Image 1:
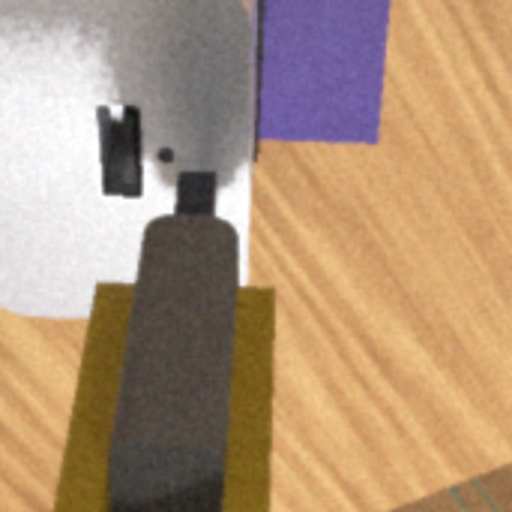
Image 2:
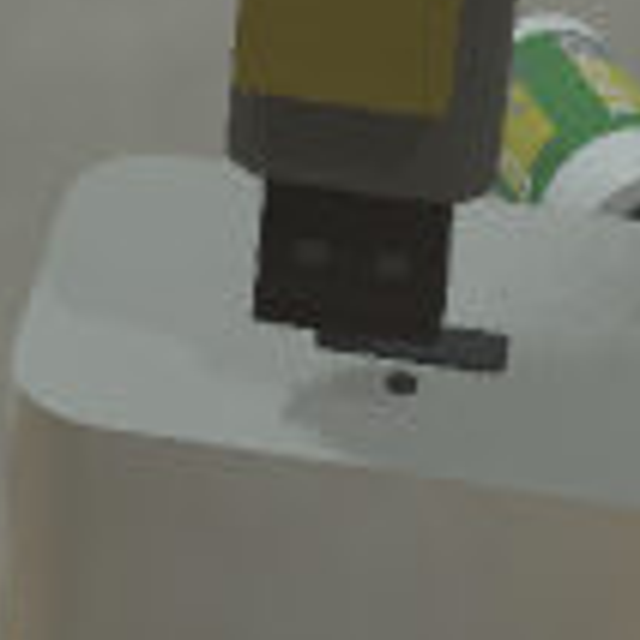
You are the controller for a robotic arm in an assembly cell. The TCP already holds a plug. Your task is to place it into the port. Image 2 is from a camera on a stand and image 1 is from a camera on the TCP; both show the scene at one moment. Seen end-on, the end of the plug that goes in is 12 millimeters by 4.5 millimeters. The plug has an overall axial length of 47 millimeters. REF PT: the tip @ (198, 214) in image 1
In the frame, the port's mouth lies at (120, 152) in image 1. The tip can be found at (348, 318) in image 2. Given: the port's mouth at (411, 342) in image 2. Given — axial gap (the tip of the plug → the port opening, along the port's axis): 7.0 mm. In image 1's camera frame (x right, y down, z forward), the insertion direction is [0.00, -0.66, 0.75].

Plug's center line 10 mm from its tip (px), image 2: (361, 181)
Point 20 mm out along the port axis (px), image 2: (437, 74)
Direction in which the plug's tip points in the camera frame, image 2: [-0.07, 0.95, 0.30]
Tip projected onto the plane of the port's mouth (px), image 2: (339, 412)
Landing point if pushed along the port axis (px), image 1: (201, 181)
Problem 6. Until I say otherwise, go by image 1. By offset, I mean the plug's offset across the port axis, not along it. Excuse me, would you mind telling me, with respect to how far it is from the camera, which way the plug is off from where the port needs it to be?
Too far from the camera
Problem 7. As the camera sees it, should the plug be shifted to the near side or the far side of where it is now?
the near side
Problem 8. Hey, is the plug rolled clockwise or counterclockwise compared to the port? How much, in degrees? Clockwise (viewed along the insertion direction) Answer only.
0 degrees
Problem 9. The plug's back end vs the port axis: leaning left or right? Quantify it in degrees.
0 degrees
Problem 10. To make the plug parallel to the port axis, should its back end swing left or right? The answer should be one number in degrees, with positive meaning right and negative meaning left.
0
